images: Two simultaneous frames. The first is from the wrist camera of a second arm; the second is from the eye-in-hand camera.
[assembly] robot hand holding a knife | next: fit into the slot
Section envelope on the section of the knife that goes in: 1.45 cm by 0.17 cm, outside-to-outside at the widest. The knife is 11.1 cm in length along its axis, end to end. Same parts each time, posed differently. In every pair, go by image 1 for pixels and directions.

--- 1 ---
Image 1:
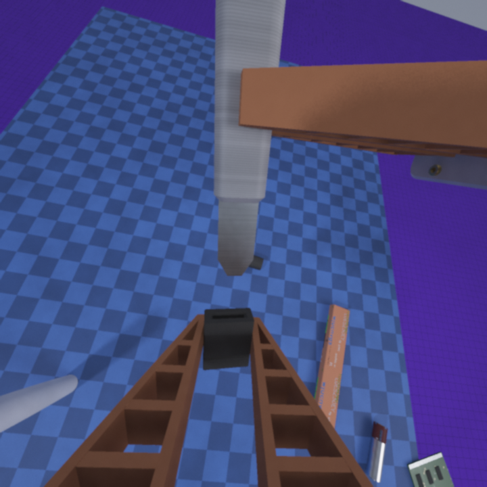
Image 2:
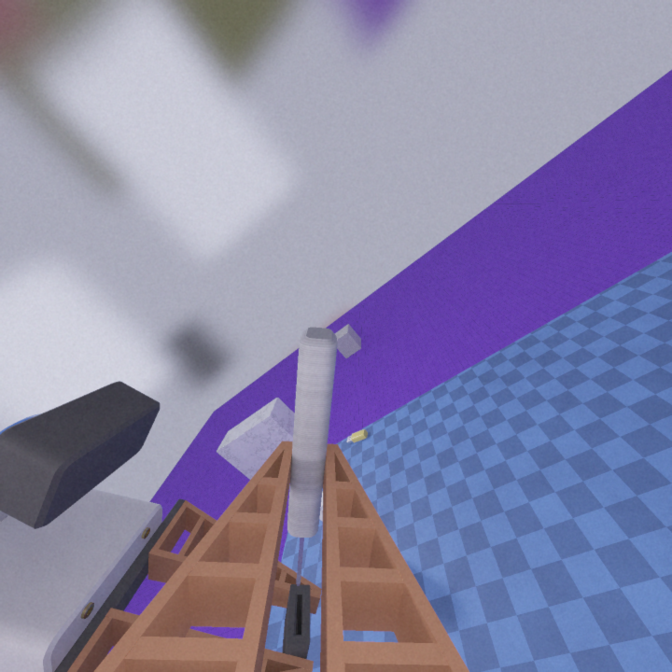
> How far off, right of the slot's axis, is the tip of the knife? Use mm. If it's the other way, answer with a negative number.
+1
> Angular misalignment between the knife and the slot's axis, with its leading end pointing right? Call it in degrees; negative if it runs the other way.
+1.4
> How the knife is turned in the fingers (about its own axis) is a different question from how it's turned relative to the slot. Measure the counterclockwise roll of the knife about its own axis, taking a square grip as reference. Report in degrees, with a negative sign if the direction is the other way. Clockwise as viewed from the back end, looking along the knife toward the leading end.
0.0
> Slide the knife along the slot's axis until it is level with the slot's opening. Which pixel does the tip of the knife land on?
(230,319)

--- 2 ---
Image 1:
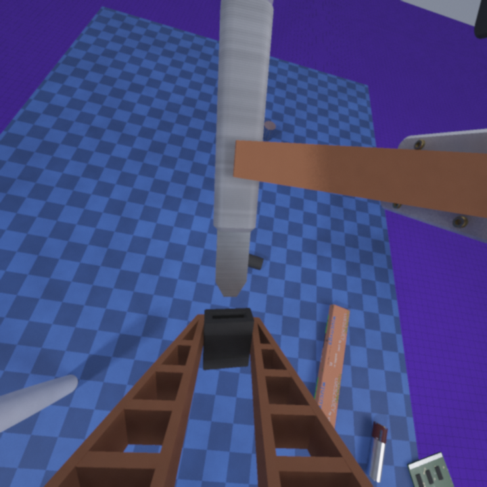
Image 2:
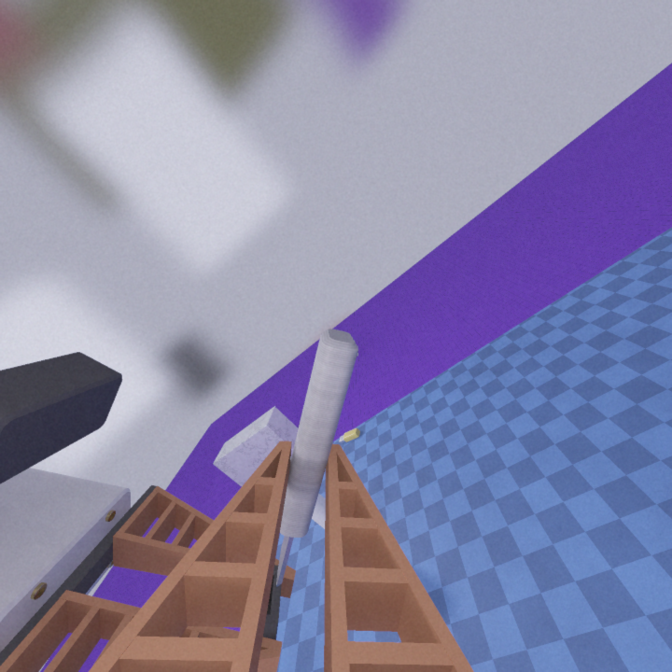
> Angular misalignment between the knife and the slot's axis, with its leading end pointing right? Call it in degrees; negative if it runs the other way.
+1.1
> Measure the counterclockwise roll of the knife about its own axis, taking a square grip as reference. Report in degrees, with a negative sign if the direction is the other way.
+2.6
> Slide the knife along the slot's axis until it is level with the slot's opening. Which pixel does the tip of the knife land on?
(228,311)
